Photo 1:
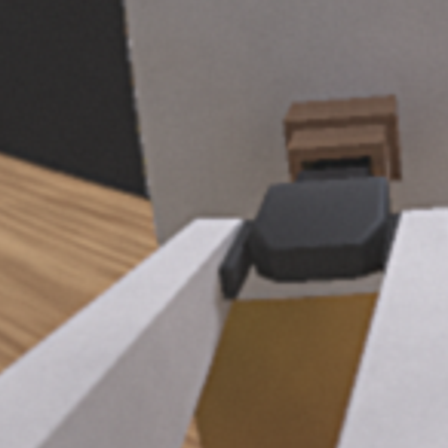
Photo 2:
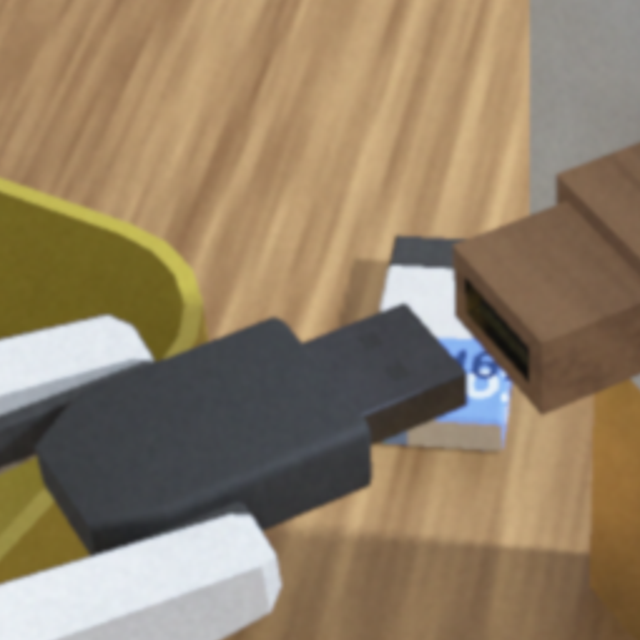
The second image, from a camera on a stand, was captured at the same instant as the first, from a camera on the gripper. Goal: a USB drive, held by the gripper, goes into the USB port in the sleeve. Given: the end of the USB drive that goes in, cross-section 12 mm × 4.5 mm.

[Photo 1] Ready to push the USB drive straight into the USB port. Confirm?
Yes. It's lined up and straight, so guide it straight in.
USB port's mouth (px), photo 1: (337, 171)
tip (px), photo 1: (334, 181)
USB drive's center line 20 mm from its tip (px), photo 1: (326, 219)
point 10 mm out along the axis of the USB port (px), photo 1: (333, 187)
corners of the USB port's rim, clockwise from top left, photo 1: (300, 160), (371, 155), (374, 181), (304, 186)
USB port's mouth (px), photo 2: (496, 329)
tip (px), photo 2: (437, 352)
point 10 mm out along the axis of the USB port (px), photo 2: (406, 366)
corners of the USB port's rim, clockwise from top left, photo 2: (464, 275), (529, 347), (529, 385), (465, 312)
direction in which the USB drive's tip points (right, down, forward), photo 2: [0.86, -0.38, 0.34]
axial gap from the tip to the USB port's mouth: 0.0066 m
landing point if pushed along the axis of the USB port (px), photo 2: (496, 329)
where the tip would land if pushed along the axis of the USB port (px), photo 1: (337, 170)
